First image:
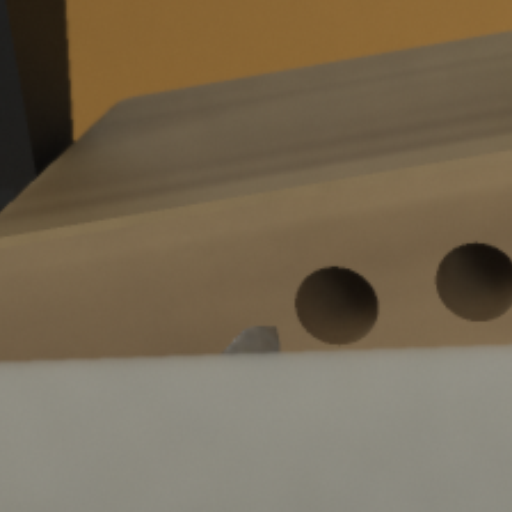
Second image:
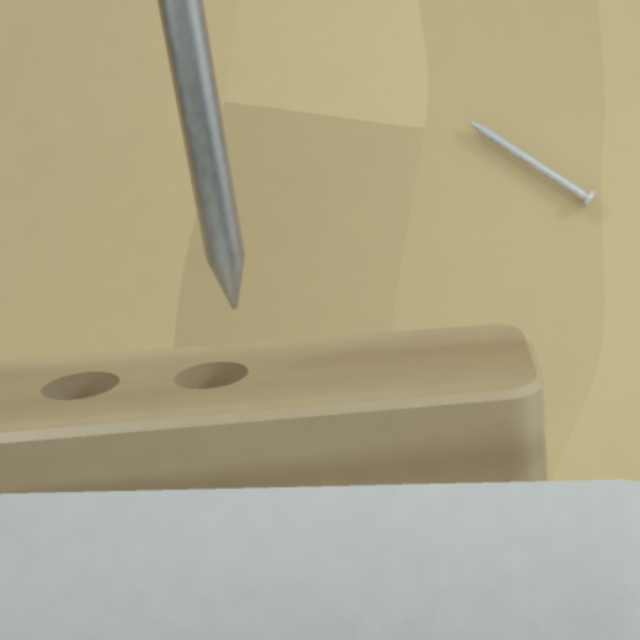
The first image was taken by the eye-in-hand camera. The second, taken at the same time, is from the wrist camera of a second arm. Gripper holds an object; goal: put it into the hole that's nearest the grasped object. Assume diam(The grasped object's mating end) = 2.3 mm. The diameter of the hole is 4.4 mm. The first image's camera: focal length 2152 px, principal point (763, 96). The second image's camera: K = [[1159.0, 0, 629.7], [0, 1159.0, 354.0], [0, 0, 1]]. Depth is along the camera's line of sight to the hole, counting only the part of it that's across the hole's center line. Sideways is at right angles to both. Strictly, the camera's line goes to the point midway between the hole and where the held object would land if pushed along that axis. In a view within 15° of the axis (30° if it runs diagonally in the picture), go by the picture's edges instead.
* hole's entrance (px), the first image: (336, 306)
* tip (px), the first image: (274, 329)
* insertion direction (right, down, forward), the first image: [0.01, -0.28, 0.96]
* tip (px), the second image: (234, 308)
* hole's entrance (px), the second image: (211, 375)
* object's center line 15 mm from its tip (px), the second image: (190, 55)
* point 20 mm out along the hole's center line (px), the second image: (160, 40)
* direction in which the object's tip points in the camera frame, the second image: [0.00, 0.88, 0.47]
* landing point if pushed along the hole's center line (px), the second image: (244, 378)
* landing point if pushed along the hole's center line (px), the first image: (294, 295)

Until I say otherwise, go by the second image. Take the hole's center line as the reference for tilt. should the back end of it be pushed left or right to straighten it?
right

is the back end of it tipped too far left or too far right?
left

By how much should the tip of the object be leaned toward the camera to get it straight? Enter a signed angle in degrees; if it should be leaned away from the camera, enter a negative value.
6.0°

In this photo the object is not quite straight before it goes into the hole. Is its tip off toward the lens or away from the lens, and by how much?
Away from the lens, 6.0°

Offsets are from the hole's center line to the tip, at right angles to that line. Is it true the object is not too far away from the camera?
Yes

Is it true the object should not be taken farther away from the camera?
No
